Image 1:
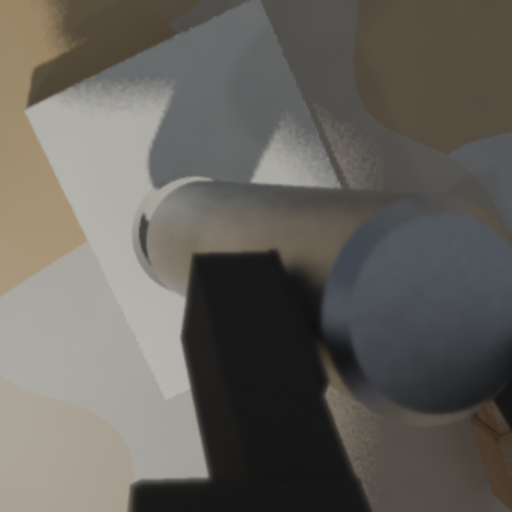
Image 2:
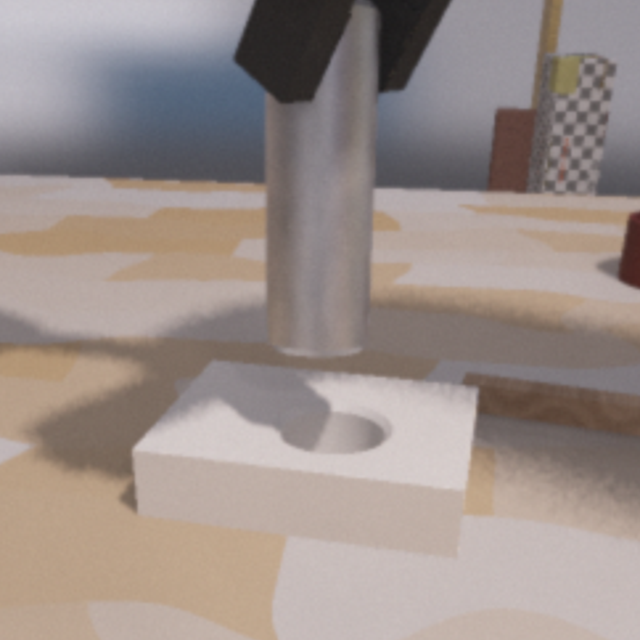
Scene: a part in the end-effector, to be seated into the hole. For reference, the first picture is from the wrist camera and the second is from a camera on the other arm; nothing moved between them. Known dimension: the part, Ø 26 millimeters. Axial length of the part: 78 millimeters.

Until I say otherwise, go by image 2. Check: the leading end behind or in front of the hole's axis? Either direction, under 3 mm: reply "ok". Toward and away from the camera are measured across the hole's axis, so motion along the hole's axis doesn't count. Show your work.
Image 2: leading end at x=317, y=347, hole at x=332, y=426
Image 1: leading end at x=201, y=239, hole at x=195, y=233
Let g be the gap along the axis, d the offset away from image 2's camera, and s the offset to the right in image 2
s ≈ -4.5 mm
In image 2 it looks 19.9 mm out along the axis: 0.9 g + 0.43 d = 19.9
In image 1 it looks 0.0 mm across the axis (down is positive): -0.99 d + 0.17 s = 0.0
Solving: g = 22.5 mm, d = -0.8 mm
Answer: ok

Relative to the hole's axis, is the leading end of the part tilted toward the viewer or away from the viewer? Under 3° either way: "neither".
Toward

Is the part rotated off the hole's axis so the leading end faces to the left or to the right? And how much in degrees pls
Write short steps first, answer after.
Leading end at x=317, y=347
50 mm back along its center line: x=321, y=137
If it were straight, that would be at x=321, y=139
The difference has a component of 1.1 px to the left
At about 4.32 px/mm, that's 1.1 / 4.32 = 0.3 mm
Its tail end leans asin(0.3 / 50) = 0° that way
Answer: 0°

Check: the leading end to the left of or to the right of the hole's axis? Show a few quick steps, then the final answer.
Leading end at x=317, y=347, hole at x=332, y=426
Gap along the axis ≈ 22.5 mm
Pushed straight in, it lands at x=315, y=427
Its miss has a component of 17.0 px to the left
Scale that way ≈ 3.74 px/mm
Offset = 17.0 / 3.74 = 4.5 mm
Answer: Left
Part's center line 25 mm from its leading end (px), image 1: x=247, y=253
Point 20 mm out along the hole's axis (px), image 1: x=214, y=250
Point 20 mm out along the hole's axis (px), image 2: x=335, y=356
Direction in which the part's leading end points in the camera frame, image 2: [-0.02, 0.95, 0.33]
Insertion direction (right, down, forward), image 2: [-0.02, 0.88, 0.47]
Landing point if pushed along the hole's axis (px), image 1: x=182, y=220

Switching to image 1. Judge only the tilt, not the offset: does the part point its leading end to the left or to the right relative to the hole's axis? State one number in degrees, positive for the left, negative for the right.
+7

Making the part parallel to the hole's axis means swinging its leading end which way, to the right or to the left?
Right

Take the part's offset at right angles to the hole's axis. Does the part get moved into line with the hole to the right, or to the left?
right
